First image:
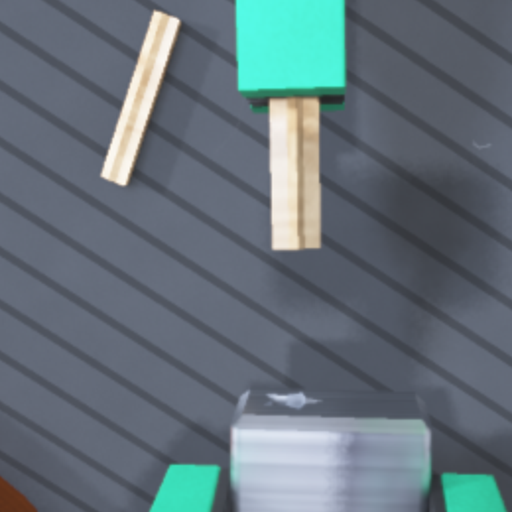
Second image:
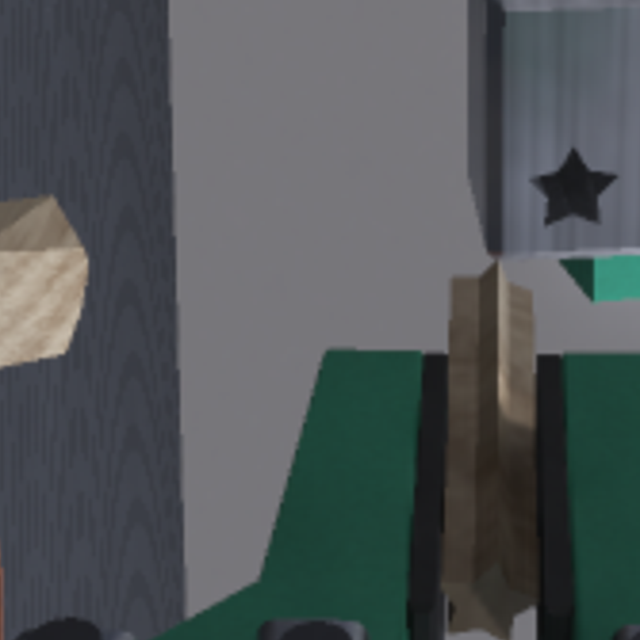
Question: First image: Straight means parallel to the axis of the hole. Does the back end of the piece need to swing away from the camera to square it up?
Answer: No
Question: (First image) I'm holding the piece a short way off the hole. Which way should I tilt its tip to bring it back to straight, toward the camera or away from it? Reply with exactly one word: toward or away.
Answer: away
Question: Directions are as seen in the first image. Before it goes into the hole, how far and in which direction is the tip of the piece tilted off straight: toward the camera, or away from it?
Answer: 7° toward the camera
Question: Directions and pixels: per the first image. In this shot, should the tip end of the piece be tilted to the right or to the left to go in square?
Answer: It should be tilted to the left.
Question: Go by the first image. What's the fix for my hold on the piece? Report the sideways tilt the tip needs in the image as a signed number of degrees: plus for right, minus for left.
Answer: -2°
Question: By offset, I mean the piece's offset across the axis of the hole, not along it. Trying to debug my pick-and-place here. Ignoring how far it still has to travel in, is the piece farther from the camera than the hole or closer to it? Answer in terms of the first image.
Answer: Farther
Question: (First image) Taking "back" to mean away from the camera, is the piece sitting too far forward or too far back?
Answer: too far back
